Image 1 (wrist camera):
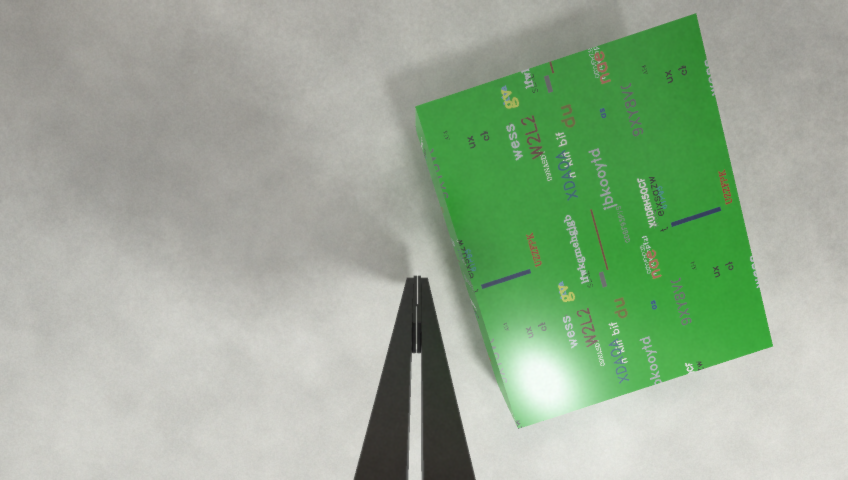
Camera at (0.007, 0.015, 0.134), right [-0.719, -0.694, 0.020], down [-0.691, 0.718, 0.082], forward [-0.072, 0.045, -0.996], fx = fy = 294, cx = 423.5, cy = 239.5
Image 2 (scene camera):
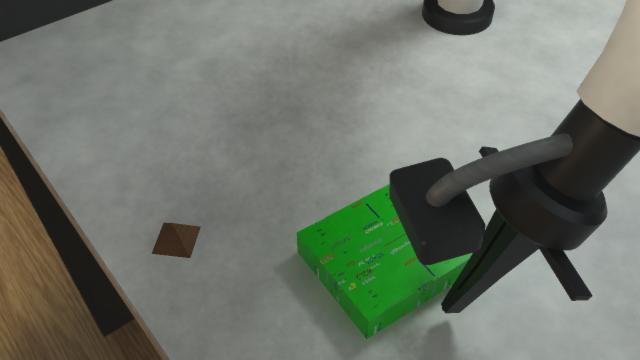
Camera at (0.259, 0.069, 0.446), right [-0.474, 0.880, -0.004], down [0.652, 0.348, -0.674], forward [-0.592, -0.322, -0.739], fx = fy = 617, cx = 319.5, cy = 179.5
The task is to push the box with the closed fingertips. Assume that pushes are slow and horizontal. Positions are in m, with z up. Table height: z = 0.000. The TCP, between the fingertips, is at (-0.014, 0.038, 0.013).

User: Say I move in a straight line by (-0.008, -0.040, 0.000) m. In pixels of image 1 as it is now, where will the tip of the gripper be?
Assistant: (497, 234)

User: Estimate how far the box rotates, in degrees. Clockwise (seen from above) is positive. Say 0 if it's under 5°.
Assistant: 8

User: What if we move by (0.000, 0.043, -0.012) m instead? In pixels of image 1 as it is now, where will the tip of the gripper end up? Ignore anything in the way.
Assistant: (353, 348)
